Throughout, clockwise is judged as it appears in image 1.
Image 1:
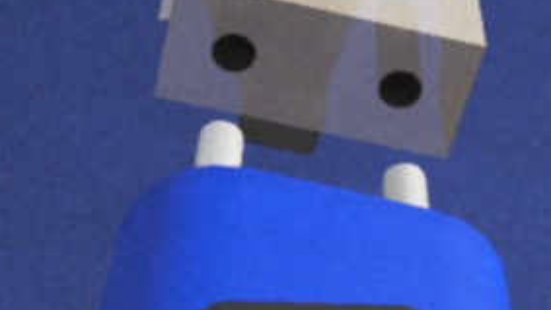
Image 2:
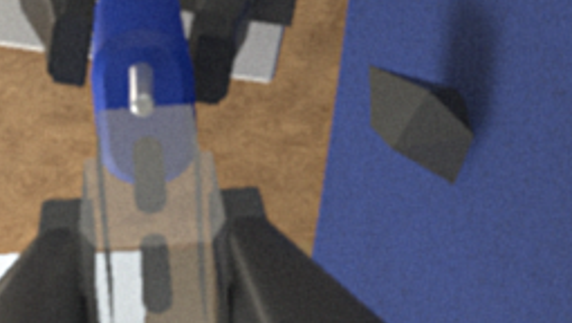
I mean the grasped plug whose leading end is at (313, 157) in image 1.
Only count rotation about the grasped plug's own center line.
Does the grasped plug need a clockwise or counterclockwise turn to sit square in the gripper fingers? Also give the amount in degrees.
Counterclockwise, 13.7°
